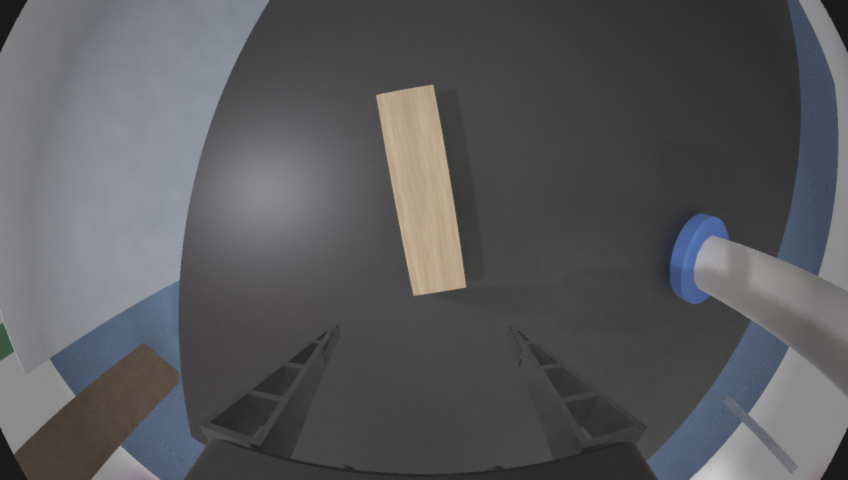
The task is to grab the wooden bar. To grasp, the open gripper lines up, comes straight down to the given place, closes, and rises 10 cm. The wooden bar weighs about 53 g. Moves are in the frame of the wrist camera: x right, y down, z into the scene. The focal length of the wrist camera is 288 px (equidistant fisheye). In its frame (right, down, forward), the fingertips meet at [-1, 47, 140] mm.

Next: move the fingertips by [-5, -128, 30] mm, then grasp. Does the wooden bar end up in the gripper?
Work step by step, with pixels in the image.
Open fingertips: [348, 114] and [482, 113]
Their height above the table: 10 mm
Way in: clear.
The fingers overlap it by 10 mm from their tips.
Width at the pads: 35 mm
Once gripped, the pads press on it about 5° from head-on.
Weight: about 53 g
Center of mass: [422, 191], 52 mm horizontally from the middle of where it's gripped
The pads can hold that.
Answer: Yes.

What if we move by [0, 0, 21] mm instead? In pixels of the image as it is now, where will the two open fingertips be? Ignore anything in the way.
[349, 320] and [496, 320]

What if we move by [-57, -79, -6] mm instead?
[240, 181] and [392, 172]

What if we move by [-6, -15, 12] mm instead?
[334, 297] and [491, 298]

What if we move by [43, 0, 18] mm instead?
[423, 322] and [564, 316]
